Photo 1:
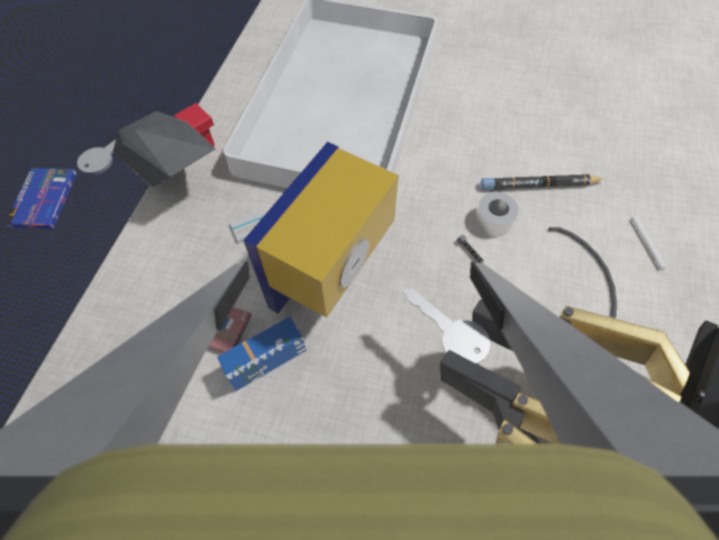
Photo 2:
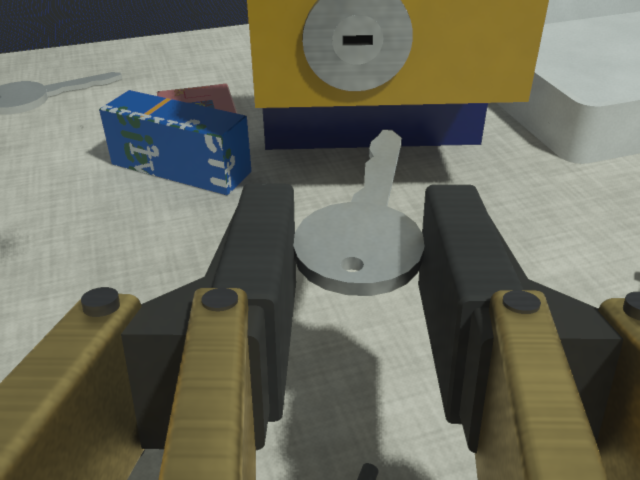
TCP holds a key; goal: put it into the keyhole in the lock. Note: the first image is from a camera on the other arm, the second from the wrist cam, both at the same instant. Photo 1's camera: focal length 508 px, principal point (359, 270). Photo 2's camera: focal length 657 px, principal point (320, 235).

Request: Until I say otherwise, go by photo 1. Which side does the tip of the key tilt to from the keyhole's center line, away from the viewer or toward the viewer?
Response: away
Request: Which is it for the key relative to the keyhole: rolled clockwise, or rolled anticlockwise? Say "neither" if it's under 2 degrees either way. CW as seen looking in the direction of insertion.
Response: neither
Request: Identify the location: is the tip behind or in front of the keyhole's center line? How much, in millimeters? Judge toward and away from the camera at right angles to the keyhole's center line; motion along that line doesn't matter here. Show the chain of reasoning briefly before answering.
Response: Photo 1: tip at (404, 290), keyhole at (355, 263)
Photo 2: tip at (387, 133), keyhole at (357, 40)
Let g be the gap along the axis, d the offset away from photo 1's camera, and s the offset downward in photo 1
s ≈ 0.8 mm
In photo 1 it looks 29.9 mm out along the axis: 0.96 g + 0.27 d = 29.9
In photo 2 it looks 22.0 mm out along the axis: 0.37 g + 0.9 d + 0.22 s = 22.0
Solving: g = 27.5 mm, d = 12.9 mm
Answer: behind, 12.9 mm
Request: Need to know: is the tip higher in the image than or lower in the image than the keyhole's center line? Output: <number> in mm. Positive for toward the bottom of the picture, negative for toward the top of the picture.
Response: 0.8
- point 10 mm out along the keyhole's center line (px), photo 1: (371, 272)
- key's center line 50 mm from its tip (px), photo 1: (477, 352)
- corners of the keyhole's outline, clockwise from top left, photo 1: (359, 257), (359, 259), (351, 270), (351, 268)
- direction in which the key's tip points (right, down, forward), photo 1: [-0.71, -0.61, 0.35]
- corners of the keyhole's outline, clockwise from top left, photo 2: (342, 35), (373, 34), (372, 45), (342, 45)
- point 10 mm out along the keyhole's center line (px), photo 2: (361, 55)
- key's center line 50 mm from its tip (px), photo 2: (351, 272)
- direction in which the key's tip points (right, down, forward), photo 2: [0.20, -0.60, 0.77]
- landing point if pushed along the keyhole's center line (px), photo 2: (375, 83)
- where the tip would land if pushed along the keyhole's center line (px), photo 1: (360, 268)
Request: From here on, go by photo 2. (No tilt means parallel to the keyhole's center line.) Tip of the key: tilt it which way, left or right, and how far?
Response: 13° to the left
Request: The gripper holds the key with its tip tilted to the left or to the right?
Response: The tip is tilted to the right.
